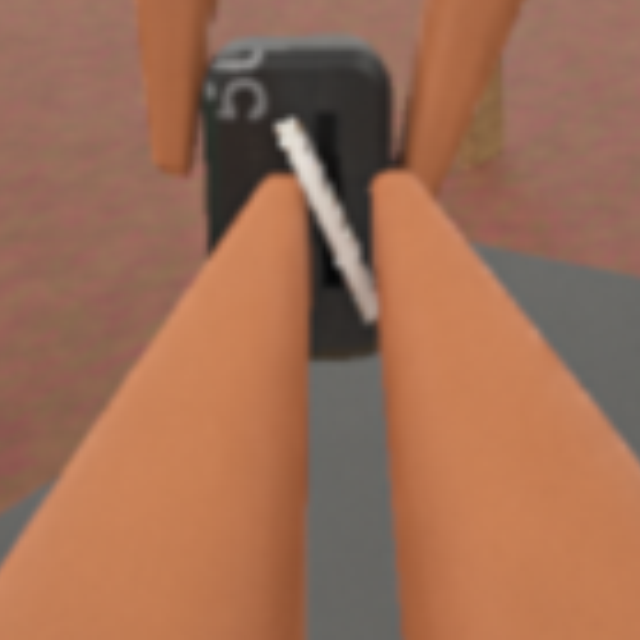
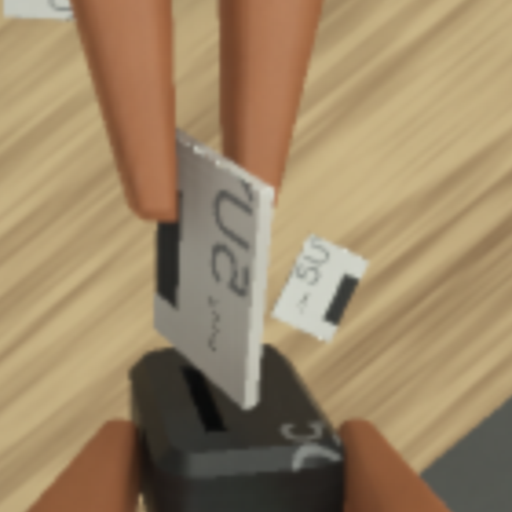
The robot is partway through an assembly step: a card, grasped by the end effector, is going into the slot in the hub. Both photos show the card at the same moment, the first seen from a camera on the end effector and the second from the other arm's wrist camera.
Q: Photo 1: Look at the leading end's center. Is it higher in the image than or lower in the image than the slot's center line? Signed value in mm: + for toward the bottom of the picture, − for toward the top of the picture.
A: -0.4

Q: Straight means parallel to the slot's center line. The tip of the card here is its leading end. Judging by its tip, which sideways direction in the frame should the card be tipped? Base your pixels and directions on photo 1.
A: Left

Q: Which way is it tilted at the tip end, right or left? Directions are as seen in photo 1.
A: right

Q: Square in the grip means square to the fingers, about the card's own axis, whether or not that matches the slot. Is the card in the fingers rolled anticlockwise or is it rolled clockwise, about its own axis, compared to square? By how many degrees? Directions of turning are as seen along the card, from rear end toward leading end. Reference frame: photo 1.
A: anticlockwise, 23°

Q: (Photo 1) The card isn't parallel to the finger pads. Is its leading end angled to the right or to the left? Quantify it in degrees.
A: 0°

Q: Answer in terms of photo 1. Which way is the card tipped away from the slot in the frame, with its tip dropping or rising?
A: dropping

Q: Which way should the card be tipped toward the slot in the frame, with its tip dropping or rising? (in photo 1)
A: rising

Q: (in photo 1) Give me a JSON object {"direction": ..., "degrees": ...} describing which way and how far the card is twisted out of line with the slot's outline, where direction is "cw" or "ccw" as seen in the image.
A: {"direction": "ccw", "degrees": 23}
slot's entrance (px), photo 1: (330, 203)
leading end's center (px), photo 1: (331, 209)
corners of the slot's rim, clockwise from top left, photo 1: (317, 114), (338, 113), (343, 291), (322, 291)
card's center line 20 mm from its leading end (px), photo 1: (330, 215)
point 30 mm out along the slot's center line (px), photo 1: (337, 265)
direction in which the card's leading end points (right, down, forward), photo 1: [0.00, 0.05, 1.00]
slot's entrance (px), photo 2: (202, 395)
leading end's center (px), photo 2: (202, 366)
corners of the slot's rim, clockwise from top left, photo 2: (180, 366), (199, 364), (227, 430), (206, 431)
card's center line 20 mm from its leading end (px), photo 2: (209, 239)
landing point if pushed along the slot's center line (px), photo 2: (203, 396)
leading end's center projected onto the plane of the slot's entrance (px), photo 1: (330, 200)
